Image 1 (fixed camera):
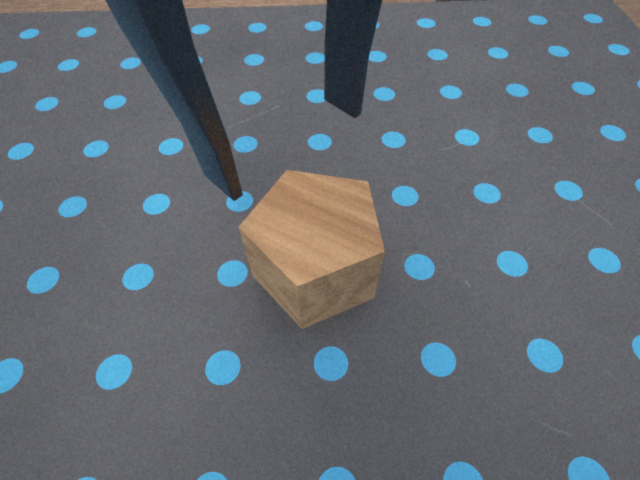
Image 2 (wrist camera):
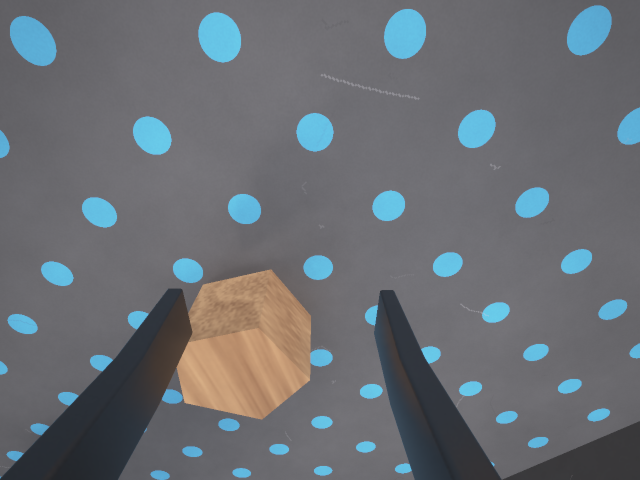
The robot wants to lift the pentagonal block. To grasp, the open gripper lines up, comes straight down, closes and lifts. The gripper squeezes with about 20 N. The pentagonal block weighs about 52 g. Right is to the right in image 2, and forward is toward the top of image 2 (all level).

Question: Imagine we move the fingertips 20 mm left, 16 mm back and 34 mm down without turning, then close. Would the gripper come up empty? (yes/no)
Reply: no
